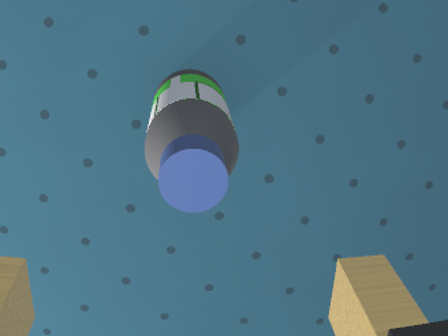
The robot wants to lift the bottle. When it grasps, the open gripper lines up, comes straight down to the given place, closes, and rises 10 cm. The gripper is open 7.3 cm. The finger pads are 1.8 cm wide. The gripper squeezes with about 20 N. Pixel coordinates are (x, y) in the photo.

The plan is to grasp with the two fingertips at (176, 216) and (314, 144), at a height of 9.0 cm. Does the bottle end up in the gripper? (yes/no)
no
